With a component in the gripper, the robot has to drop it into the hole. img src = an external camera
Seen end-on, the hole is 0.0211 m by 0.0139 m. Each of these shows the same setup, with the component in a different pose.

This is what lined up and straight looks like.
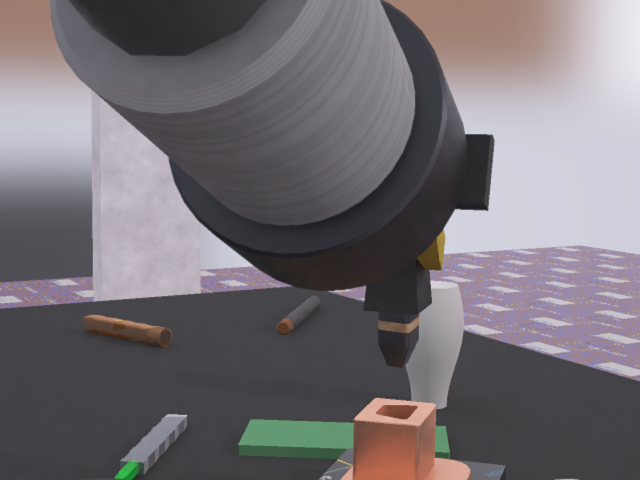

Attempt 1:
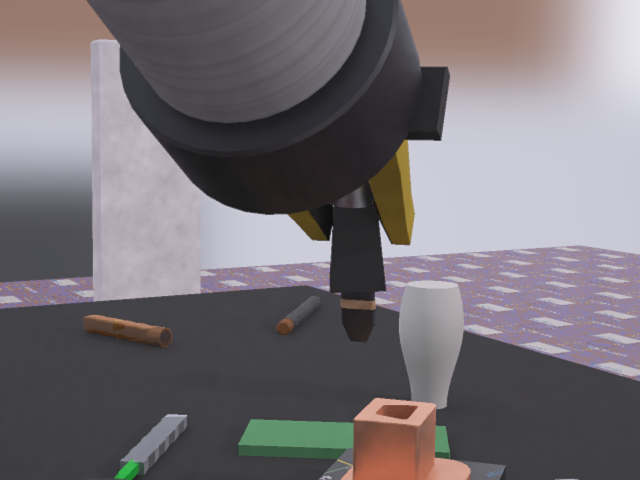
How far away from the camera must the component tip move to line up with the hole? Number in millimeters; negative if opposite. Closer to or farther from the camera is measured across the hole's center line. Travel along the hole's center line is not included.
-1
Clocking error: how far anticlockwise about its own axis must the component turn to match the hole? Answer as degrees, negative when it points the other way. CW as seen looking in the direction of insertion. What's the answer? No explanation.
-17.3
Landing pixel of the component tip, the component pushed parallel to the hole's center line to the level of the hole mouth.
(357,408)

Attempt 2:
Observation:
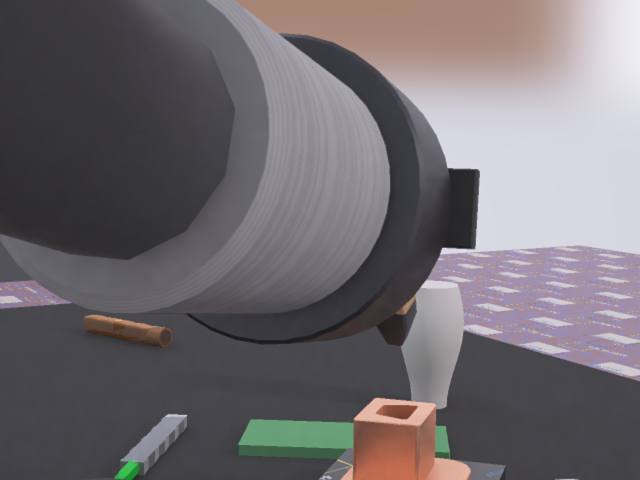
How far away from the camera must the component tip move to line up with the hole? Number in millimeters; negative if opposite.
5
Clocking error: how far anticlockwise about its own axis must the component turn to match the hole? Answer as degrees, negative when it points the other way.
0.0
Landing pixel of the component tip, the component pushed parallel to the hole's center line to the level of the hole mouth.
(394,414)

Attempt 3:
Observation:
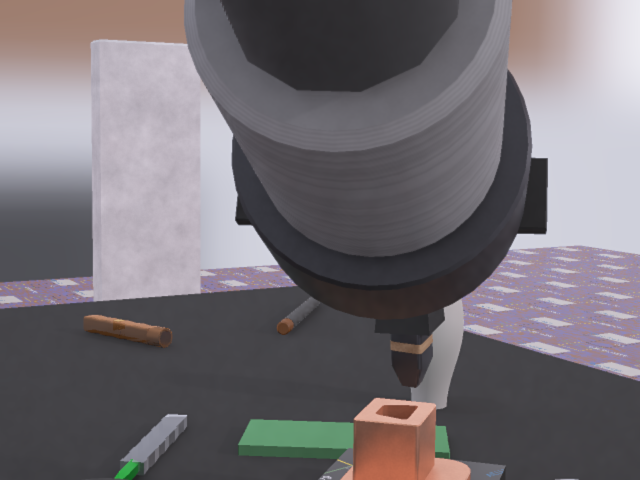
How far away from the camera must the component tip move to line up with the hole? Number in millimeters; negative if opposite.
3
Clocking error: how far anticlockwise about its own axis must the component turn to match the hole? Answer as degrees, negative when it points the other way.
1.5
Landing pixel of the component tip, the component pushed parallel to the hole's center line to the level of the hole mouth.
(410,413)

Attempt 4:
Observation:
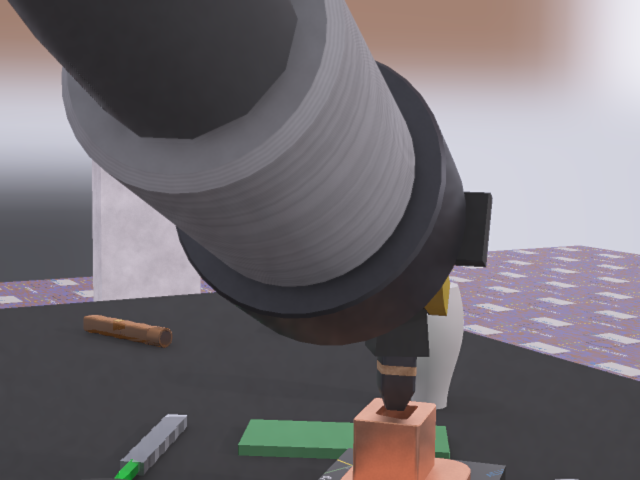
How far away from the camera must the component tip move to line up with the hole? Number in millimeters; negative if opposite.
-2
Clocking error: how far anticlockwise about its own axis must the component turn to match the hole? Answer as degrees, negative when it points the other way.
-23.6
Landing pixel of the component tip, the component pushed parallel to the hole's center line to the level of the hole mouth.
(393,409)

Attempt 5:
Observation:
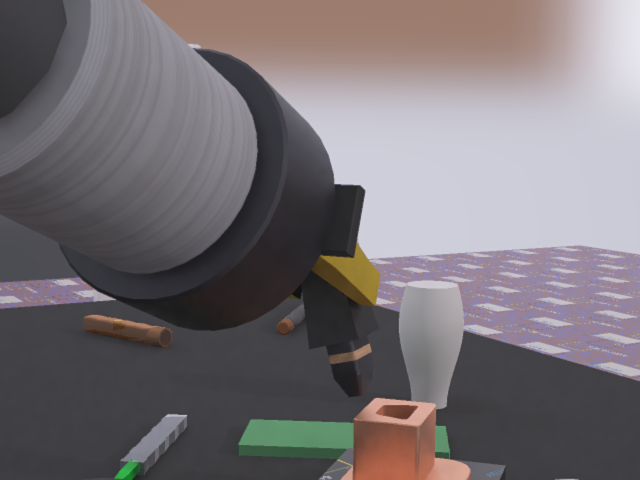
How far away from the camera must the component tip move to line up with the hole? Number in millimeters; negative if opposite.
-8
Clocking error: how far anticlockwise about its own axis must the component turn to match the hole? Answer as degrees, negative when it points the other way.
2.8
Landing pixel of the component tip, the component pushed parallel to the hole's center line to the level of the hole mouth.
(358,404)

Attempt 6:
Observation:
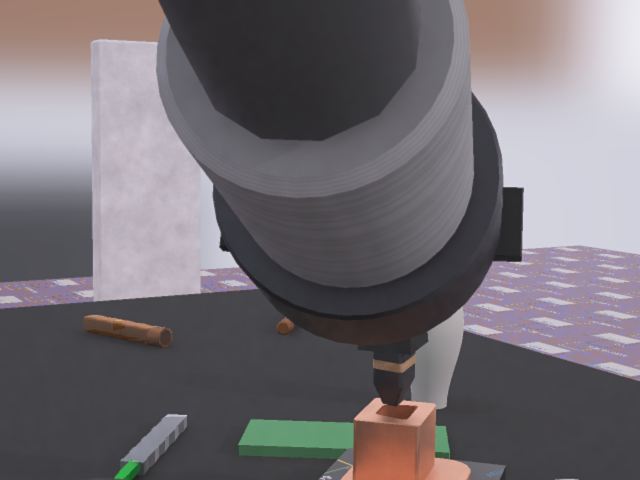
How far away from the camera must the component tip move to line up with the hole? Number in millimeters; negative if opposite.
-2
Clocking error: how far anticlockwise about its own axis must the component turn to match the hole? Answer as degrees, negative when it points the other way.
2.6
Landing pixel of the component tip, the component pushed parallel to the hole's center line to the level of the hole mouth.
(392,409)

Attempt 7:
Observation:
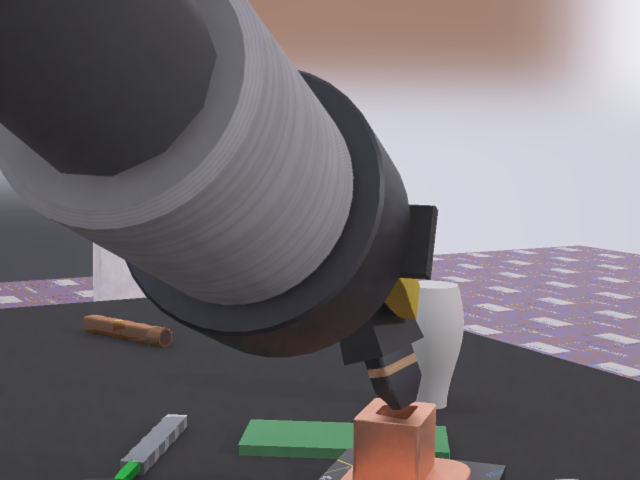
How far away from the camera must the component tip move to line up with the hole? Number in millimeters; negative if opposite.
-2
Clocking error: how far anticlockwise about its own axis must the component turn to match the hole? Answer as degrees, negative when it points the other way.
25.3
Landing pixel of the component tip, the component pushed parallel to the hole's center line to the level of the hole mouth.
(402,410)
